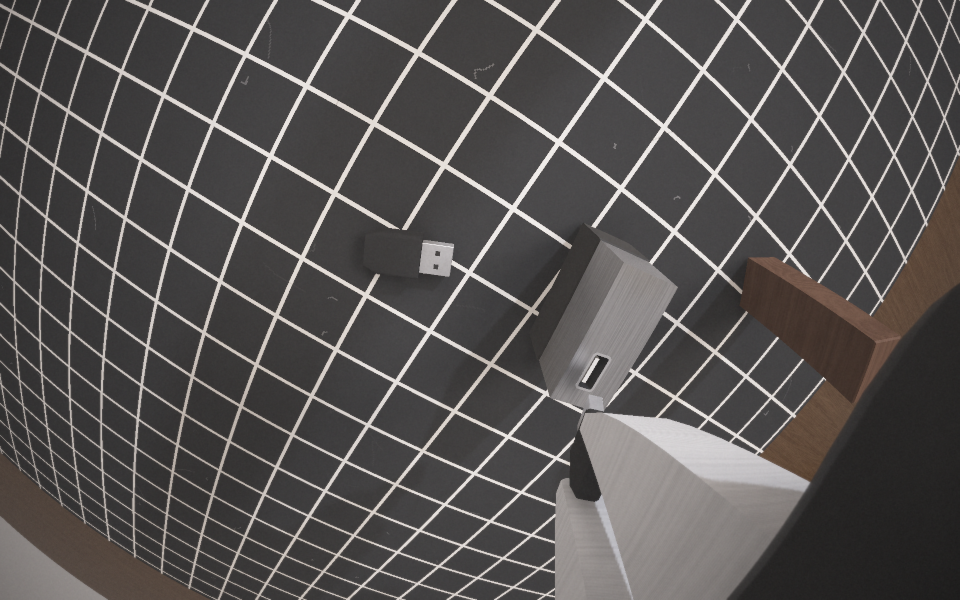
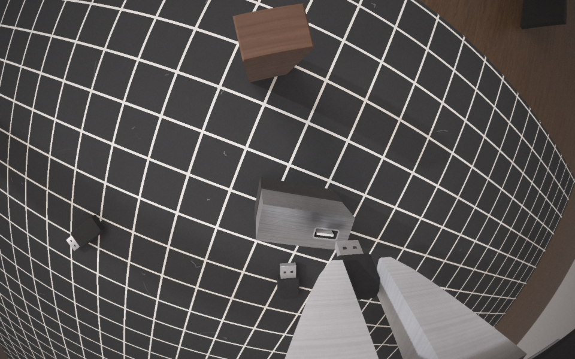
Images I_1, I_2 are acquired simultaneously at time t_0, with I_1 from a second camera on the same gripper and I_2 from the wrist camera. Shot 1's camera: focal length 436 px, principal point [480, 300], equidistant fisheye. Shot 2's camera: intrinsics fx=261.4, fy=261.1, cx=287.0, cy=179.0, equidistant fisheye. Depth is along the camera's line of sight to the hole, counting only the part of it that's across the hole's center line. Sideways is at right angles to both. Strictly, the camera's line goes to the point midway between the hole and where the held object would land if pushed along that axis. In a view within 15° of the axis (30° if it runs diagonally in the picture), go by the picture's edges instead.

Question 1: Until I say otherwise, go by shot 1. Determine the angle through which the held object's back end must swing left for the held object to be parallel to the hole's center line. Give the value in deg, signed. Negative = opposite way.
-9
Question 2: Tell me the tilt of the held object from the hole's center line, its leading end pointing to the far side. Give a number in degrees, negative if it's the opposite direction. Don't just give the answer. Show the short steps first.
Leading end at [589, 411]
30 mm back along its center line: [593, 474]
If it were straight, that would be at [616, 480]
The difference has a component of 12.1 px to the near side
At about 2.42 px/mm, that's 12.1 / 2.42 = 5.0 mm
Its back end leans asin(5.0 / 30) = 10° that way, so its leading end points to the far side
Answer: 10
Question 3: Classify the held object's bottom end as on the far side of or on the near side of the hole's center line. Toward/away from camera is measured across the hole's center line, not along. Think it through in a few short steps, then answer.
Shot 1: leading end at [589, 411], hole at [593, 372]
Shot 2: leading end at [346, 243], hole at [326, 234]
Let g be the gap along the axis, d the offset away from shot 1's camera, and s the offset to the right in shot 1
s ≈ -5.9 mm
In shot 1 it looks 10.5 mm out along the axis: 0.6 g + 0.8 d + 0.03 s = 10.5
In shot 2 it looks 7.0 mm across the axis (right is positive): 0.99 d - 0.15 s = 7.0
Solving: g = 9.6 mm, d = 6.2 mm
Answer: Far side
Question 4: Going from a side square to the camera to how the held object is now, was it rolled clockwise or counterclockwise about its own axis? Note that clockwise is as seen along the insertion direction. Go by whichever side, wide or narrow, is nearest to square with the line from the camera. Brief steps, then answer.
Across its leading end, its midline runs from [582, 409] to [596, 412]
Square to the camera, that would run from [582, 412] to [596, 410]
So it's rolled about 21° clockwise
Answer: Clockwise
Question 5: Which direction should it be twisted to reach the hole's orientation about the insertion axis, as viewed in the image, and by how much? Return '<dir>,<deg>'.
clockwise,11
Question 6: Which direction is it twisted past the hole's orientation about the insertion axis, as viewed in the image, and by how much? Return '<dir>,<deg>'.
counterclockwise,11
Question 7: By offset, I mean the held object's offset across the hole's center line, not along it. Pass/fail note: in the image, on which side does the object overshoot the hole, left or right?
Left
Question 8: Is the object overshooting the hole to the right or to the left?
left
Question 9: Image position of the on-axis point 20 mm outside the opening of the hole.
[610, 410]
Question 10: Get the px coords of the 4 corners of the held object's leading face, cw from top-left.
[588, 393], [602, 397], [590, 427], [577, 424]
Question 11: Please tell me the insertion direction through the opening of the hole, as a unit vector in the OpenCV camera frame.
[-0.03, -0.40, 0.92]
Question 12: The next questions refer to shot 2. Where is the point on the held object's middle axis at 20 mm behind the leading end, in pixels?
[356, 272]
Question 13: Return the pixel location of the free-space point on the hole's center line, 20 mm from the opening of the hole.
[336, 253]
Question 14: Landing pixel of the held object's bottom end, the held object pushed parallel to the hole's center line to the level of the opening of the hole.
[340, 234]
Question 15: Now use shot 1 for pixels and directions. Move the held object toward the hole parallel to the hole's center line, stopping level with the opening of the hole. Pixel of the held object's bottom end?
[582, 393]
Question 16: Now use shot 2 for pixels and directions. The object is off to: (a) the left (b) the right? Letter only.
b
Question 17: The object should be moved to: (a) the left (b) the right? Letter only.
a
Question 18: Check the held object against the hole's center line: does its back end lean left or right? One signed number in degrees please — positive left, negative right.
9
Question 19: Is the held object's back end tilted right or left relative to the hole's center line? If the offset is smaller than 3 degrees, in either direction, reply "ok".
Left
